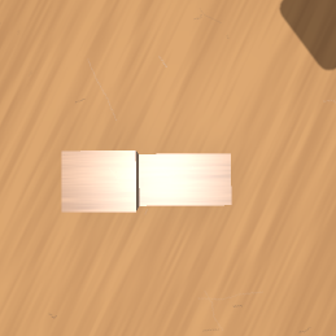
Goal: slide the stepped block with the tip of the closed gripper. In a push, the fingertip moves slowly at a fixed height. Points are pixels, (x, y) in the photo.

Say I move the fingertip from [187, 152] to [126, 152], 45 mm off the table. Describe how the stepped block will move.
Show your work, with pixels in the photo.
In the photo, it goes mostly left.
The center of mass is at [123, 180].
The push's line passes above the center of mass.
Pushing left, above the center of mass, turns it counterclockwise.
Answer: It slides, and turns counterclockwise by about 15° (seen from above).
